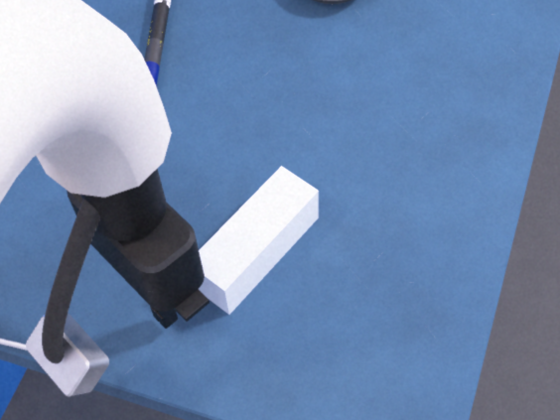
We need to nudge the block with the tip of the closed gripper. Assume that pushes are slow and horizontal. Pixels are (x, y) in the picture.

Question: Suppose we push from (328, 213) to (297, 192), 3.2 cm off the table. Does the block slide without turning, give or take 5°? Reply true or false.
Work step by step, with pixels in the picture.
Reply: In the picture, it goes mostly left.
The center of mass is at (255, 239). Projected to the push's height, it's at (255, 233).
The push's line passes above the center of mass.
Pushing left, above the center of mass, turns it counterclockwise.
Answer: false
